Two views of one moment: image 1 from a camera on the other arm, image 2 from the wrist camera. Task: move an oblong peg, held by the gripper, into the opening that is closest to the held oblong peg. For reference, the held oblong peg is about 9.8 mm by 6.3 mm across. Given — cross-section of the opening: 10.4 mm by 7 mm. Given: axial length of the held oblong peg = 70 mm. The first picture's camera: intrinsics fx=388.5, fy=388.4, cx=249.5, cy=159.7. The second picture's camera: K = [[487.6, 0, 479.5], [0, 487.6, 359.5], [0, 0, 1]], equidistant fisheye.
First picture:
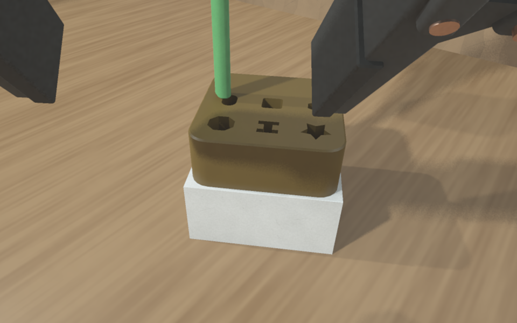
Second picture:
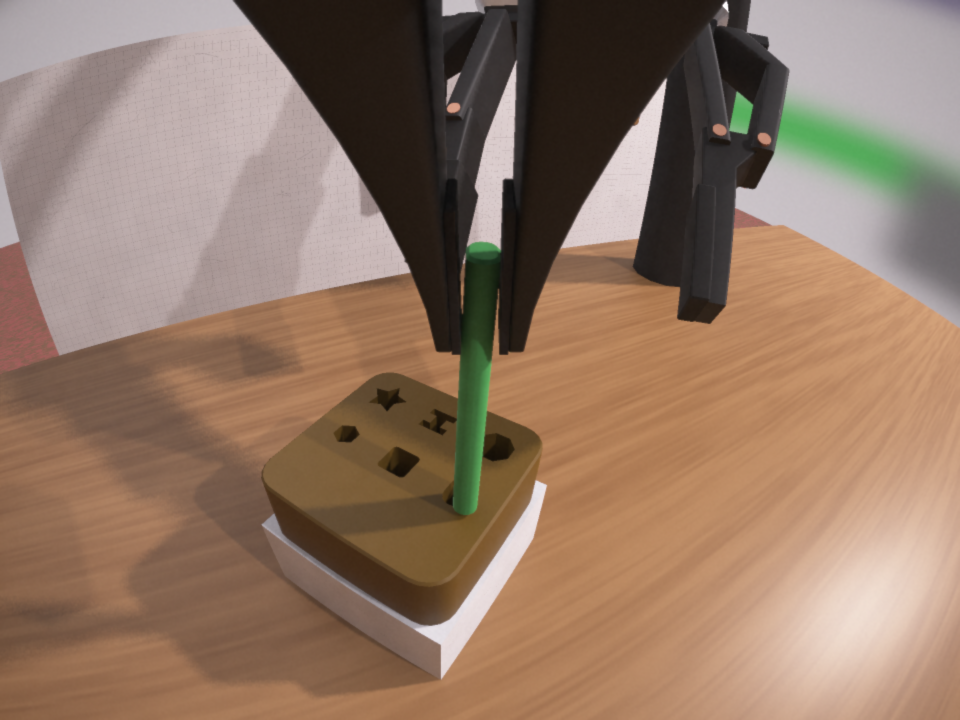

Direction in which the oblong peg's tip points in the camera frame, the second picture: [-0.07, 0.82, 0.57]
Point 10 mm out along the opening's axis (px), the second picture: (459, 467)
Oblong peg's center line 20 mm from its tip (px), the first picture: (221, 54)
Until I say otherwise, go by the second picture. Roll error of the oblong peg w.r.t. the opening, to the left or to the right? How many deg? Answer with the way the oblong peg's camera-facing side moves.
30 degrees right
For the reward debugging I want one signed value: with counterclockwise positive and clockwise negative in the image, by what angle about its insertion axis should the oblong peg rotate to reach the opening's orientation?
-30°
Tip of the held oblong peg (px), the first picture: (223, 94)
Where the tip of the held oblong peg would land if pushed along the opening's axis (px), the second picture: (464, 504)
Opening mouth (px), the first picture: (229, 100)
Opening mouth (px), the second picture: (458, 491)
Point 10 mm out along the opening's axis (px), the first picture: (229, 80)
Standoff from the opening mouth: 1.1 mm
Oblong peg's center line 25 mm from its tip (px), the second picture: (469, 434)
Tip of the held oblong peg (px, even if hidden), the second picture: (465, 501)
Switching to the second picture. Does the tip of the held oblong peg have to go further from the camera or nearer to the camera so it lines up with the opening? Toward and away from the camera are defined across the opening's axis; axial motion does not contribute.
Further
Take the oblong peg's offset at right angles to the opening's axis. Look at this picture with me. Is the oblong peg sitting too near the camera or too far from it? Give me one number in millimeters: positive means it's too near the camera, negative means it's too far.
+4.2 mm
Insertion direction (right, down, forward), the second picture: [-0.07, 0.82, 0.57]
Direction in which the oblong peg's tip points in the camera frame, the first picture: [-0.01, 0.80, 0.60]
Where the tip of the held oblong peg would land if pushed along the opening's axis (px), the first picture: (223, 96)
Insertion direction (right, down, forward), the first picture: [-0.01, 0.80, 0.60]
